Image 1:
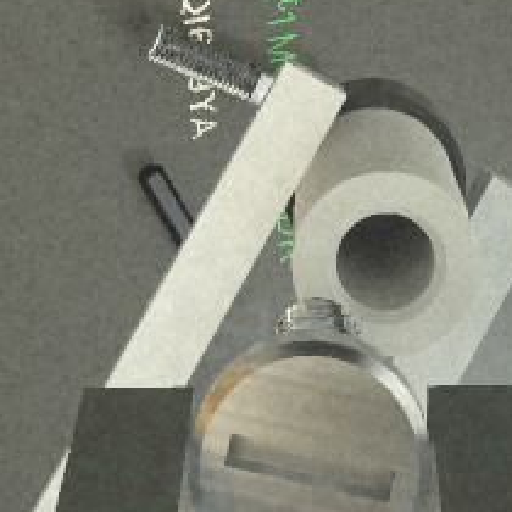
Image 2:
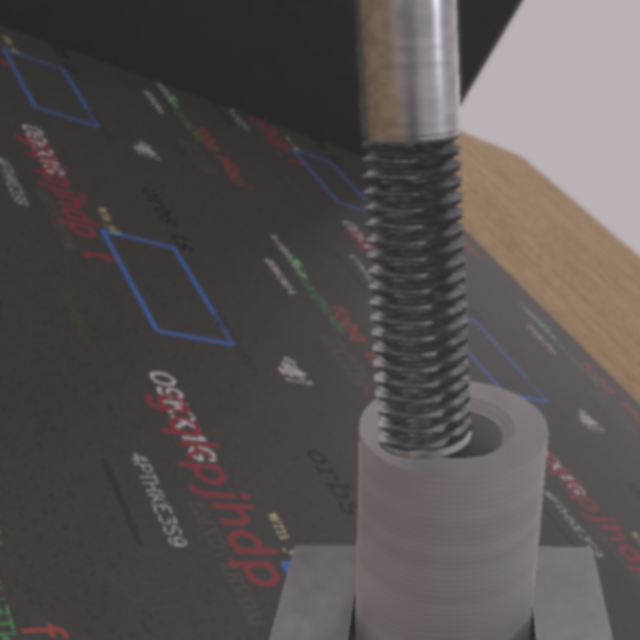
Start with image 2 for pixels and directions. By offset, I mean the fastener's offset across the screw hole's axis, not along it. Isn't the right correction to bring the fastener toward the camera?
No
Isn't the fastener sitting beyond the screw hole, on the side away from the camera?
No
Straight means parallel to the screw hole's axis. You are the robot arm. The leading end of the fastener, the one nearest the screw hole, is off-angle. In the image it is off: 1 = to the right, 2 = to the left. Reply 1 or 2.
1
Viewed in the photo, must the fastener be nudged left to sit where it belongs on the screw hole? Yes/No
No
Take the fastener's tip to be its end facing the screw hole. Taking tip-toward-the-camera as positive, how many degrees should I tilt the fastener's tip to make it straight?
-8 degrees
